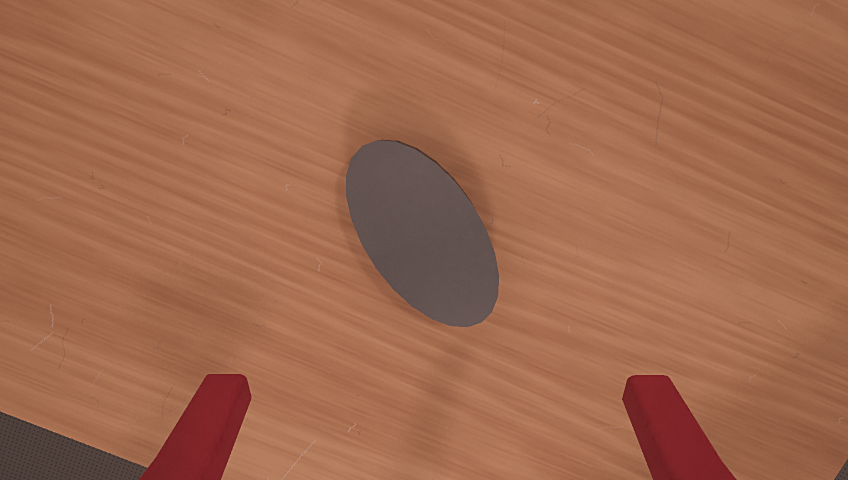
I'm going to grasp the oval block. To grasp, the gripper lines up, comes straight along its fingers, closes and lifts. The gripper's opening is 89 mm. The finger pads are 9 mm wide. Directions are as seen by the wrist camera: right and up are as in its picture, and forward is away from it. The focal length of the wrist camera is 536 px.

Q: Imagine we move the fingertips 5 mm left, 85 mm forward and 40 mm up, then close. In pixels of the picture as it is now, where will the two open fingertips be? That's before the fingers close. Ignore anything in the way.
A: (307, 229) and (531, 228)

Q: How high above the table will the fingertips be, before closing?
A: 11 mm

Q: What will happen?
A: It's held firmly, and lifts cleanly.
